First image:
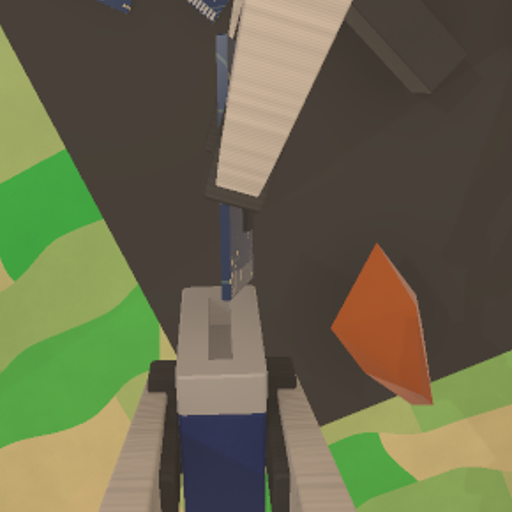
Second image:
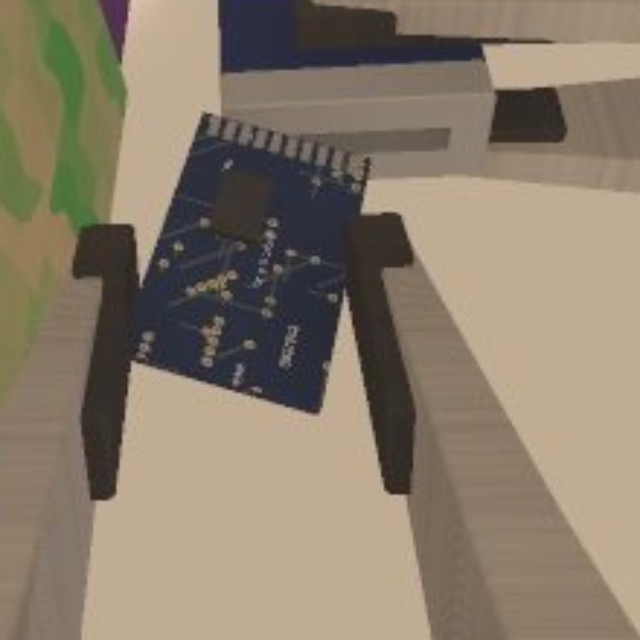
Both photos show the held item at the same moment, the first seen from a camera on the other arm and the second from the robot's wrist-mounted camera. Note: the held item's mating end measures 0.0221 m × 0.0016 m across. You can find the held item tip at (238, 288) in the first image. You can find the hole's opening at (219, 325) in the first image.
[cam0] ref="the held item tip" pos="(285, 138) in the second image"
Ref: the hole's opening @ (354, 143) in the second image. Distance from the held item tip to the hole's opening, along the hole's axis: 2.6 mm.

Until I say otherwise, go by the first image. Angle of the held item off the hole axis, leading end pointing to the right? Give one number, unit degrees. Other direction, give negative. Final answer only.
0
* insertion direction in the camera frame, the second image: [0.03, -0.75, 0.66]
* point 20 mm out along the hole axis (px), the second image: (370, 254)
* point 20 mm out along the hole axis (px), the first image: (216, 210)
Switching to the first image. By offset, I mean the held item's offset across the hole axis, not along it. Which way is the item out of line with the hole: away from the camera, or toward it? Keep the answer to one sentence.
It is out of line away from the camera.
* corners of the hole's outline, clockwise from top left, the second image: (261, 136), (451, 127), (447, 149), (261, 158)
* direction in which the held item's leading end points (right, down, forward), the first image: [0.04, 0.94, 0.34]
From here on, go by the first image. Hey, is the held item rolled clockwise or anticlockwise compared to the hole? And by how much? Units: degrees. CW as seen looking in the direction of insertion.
clockwise, 12 degrees
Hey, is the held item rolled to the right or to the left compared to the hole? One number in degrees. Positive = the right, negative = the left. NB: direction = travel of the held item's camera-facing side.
-12
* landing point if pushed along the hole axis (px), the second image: (284, 125)
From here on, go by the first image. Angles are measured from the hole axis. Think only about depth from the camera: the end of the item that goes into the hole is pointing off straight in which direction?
Toward the camera
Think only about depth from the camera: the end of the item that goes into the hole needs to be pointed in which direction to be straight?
Away from the camera
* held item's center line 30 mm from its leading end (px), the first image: (236, 109)
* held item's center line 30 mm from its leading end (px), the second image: (237, 314)
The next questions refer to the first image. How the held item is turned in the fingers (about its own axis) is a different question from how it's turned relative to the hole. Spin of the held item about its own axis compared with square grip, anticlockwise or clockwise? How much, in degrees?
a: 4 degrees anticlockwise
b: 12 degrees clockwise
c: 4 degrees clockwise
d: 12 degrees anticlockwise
b
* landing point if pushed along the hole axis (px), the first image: (238, 302)
